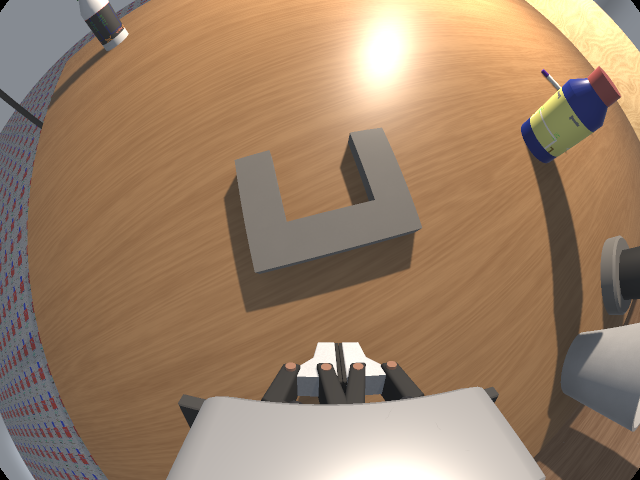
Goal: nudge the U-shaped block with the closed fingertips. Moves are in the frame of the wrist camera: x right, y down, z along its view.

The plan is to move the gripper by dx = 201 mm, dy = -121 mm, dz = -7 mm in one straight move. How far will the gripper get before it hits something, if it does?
All the way
